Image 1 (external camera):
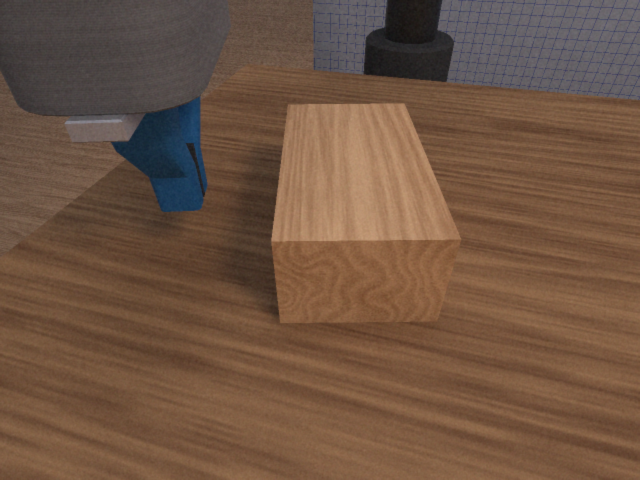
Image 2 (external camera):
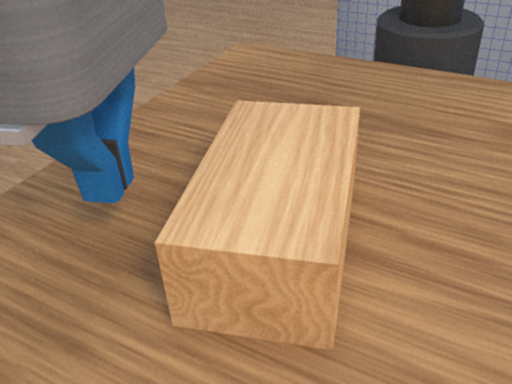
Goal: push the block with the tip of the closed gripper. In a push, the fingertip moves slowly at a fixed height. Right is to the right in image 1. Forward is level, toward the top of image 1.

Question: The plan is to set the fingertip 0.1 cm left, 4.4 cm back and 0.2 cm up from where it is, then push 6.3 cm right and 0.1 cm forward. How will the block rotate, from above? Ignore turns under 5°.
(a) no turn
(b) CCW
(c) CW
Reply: b
